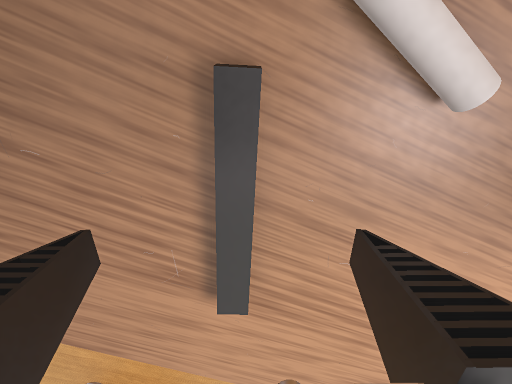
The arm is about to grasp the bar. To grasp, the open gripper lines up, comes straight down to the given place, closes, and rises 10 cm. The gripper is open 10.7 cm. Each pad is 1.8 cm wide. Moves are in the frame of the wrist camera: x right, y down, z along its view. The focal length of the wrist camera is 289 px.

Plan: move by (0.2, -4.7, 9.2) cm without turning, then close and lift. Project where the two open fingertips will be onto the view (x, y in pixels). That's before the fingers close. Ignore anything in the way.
(168, 158) and (314, 159)

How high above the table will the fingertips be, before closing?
0.5 cm

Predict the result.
It's held firmly, and lifts cleanly.

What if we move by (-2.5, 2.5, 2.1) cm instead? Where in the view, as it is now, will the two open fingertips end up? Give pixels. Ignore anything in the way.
(69, 291) and (288, 289)

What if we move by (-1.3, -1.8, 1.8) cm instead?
(88, 202) and (313, 202)

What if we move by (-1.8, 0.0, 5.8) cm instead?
(119, 229) and (292, 228)

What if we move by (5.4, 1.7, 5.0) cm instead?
(235, 259) and (415, 258)
